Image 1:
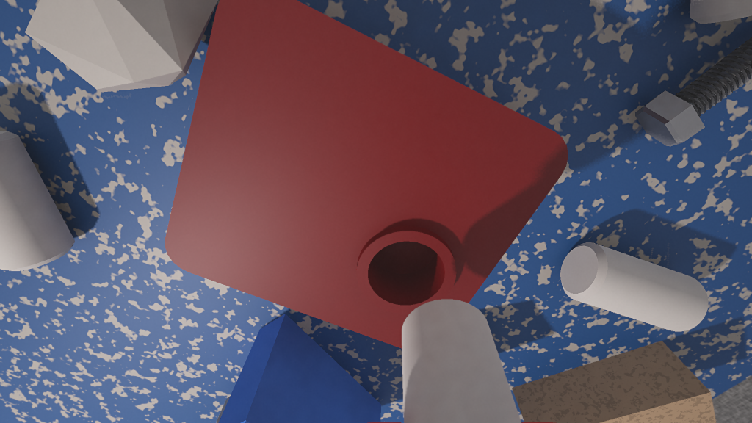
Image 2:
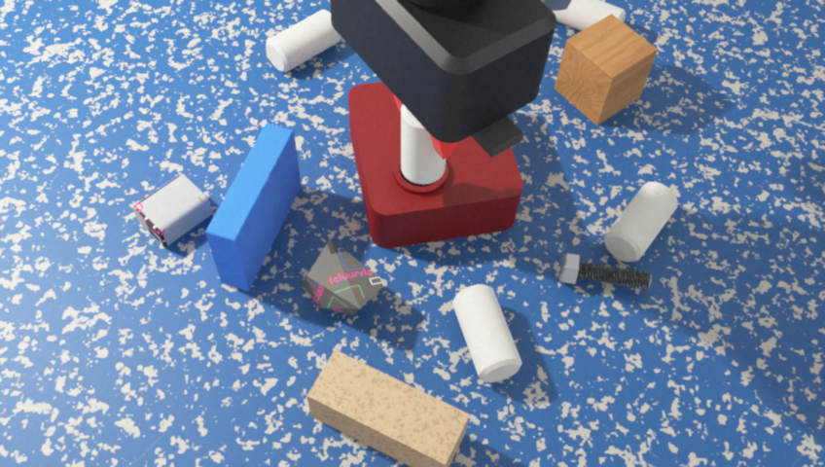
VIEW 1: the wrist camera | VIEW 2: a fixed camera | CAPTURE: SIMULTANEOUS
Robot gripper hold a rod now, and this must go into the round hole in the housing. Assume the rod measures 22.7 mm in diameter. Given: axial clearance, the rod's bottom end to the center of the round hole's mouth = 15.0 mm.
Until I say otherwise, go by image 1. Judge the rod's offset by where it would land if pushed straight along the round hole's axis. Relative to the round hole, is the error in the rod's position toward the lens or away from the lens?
Away from the lens
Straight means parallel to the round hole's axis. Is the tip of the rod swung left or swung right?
It's swung right.
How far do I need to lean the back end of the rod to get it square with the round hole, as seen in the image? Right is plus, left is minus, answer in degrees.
2°
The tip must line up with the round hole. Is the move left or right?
left
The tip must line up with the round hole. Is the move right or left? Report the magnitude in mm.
left, 8.1 mm
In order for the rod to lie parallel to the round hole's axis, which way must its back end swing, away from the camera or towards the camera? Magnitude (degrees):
0 degrees
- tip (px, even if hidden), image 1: (443,327)
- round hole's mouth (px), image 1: (406,274)
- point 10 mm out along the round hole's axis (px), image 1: (408,296)
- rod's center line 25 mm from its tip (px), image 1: (459,418)
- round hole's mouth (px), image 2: (420,169)
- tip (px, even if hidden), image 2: (423,169)
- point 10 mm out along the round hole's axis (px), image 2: (421,157)
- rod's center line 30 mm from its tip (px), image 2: (424,130)
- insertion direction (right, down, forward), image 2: [-0.03, 0.55, 0.84]
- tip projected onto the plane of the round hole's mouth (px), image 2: (421,186)
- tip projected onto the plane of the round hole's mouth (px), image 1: (436,292)
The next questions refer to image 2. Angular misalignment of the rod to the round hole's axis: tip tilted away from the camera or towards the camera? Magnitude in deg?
towards, 1 degree
